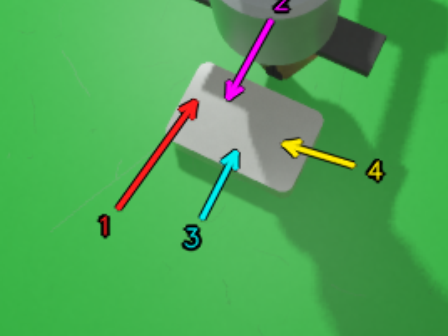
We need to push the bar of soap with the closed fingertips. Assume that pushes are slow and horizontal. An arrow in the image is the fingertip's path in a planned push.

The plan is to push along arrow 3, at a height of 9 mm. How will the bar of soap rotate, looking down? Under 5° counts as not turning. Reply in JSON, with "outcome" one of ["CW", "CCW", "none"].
{"outcome": "none"}
